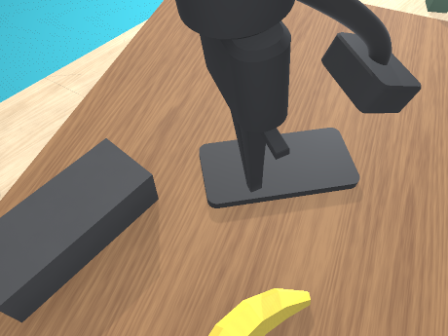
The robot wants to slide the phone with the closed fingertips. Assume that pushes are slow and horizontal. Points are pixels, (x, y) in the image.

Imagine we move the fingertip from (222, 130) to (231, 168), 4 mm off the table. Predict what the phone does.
It slides, and turns counterclockwise by about 20° (seen from above).
